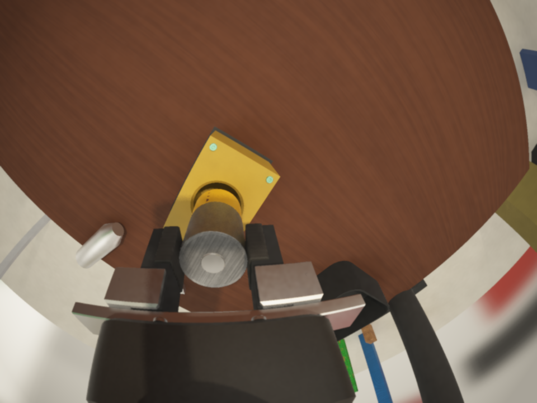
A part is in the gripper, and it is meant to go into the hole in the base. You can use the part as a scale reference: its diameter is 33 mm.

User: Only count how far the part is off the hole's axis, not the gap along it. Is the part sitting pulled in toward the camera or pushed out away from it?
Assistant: Pushed out away from the camera, 3 mm.
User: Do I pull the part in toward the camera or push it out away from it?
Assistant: Pull it in toward the camera, 3 mm.
